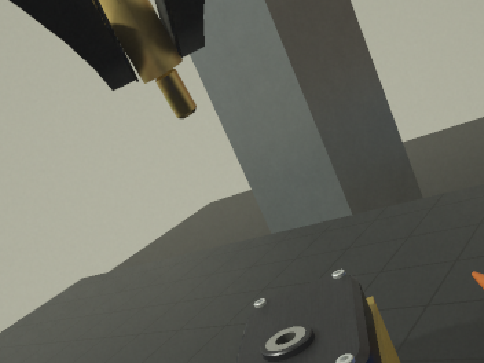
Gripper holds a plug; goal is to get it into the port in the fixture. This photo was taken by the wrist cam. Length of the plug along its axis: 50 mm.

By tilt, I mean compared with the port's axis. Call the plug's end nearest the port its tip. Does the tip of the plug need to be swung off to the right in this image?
No.

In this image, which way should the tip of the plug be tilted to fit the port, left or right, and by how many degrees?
Left, 5 degrees

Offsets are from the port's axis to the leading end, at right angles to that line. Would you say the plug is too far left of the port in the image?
No

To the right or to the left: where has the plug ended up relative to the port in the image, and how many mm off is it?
To the right, 2 mm

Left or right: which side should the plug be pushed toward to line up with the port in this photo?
left

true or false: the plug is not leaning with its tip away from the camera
false

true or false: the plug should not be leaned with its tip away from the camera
true

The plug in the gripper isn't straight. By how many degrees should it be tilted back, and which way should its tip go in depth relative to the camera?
8°, tip toward the camera
